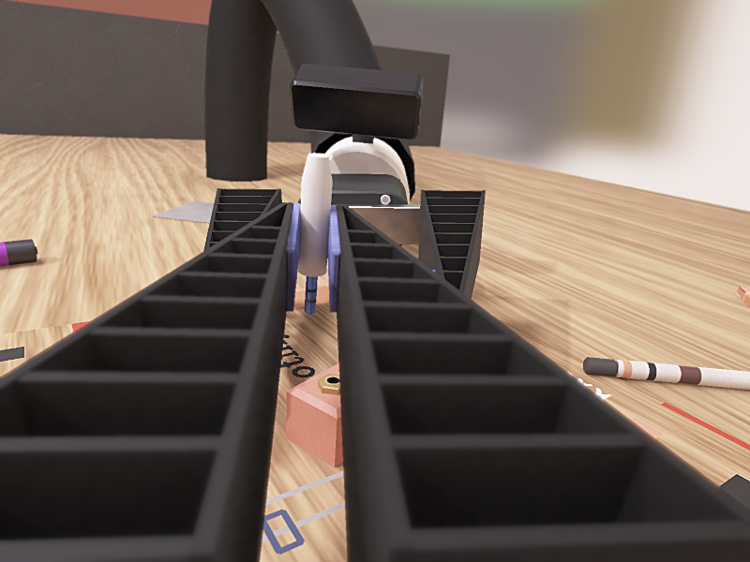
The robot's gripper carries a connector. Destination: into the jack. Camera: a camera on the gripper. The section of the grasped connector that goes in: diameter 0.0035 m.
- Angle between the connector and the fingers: 92 degrees
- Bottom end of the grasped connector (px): [309, 312]
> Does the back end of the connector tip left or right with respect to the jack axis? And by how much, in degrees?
1 degree right
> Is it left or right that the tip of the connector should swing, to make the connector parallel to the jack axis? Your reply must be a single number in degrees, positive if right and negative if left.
1
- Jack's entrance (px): [333, 380]
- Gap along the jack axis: 23.0 mm
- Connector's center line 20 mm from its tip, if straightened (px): [311, 251]
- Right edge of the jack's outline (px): [339, 380]
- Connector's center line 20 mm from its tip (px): [313, 252]
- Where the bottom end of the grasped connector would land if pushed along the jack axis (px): [308, 377]
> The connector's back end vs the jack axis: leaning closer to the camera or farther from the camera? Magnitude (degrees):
4 degrees closer
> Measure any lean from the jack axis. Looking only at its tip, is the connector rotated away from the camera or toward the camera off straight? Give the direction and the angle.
Away from the camera, 4°
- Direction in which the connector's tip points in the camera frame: [-0.10, 0.92, 0.39]
